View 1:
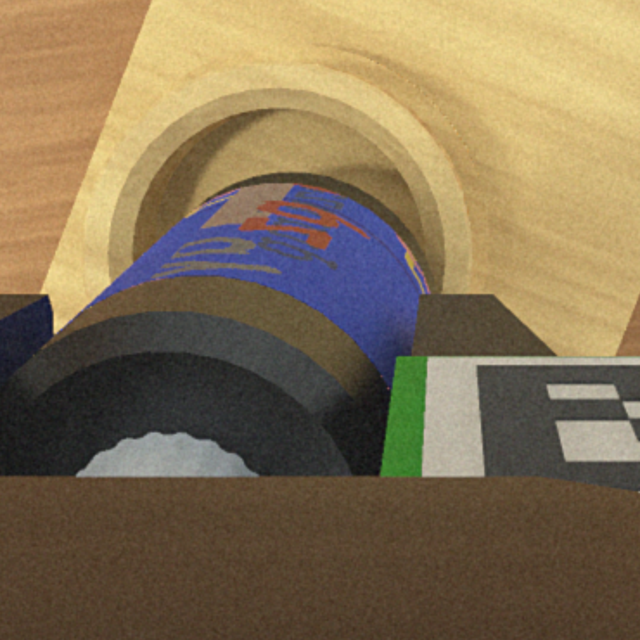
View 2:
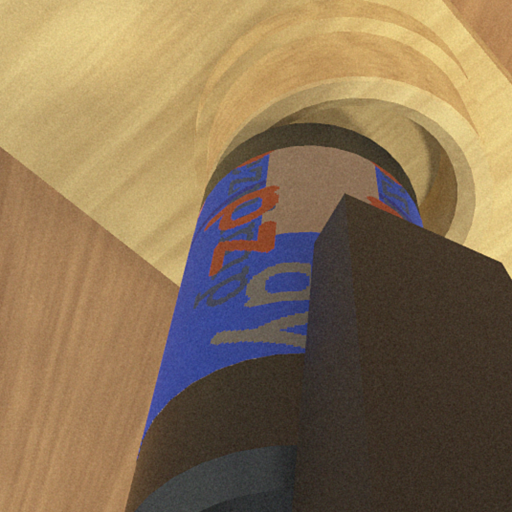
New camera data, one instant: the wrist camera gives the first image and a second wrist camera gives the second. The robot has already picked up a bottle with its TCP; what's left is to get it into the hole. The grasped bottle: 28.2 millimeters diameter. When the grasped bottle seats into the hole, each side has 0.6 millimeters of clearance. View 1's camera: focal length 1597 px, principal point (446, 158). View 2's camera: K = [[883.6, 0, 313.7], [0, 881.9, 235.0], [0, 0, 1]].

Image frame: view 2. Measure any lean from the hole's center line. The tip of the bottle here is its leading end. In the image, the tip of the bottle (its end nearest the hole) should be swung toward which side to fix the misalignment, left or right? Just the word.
left
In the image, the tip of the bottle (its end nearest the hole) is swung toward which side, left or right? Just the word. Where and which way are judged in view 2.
right
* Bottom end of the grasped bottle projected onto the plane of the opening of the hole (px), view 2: (309, 211)
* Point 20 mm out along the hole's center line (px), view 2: (368, 307)
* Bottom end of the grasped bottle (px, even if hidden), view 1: (296, 310)
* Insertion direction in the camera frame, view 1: [0.00, -0.05, 1.00]
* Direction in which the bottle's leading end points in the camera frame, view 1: [0.04, -0.14, 0.99]
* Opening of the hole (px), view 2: (350, 212)
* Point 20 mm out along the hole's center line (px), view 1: (251, 282)
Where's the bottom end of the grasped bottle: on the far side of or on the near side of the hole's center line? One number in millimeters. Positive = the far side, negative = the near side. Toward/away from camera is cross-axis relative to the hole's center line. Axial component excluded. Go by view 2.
-1.2
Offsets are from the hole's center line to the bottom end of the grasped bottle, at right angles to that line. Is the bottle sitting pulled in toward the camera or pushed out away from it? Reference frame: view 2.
Pulled in toward the camera, 1.2 mm.
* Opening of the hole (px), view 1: (276, 256)
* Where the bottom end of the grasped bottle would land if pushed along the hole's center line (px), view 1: (297, 308)
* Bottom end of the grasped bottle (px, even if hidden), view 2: (309, 216)
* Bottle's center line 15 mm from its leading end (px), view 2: (308, 278)
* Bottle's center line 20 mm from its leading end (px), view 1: (266, 366)
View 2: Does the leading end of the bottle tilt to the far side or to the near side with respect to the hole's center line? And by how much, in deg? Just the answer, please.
5° to the far side
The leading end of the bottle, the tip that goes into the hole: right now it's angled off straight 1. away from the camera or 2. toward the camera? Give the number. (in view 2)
1
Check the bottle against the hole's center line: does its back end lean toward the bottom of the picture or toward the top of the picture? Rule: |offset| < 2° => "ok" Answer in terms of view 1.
Down
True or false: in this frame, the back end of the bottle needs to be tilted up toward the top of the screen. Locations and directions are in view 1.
True
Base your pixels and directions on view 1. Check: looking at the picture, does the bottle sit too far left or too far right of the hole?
Too far right
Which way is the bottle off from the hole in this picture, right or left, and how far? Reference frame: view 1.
Right, 2.1 mm
